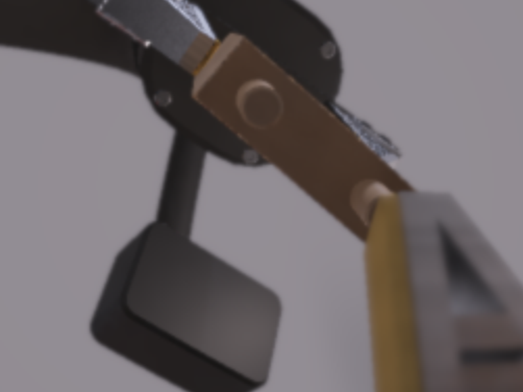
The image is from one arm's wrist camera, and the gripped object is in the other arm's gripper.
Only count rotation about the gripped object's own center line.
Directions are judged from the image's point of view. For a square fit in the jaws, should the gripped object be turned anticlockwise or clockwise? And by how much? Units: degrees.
6° anticlockwise
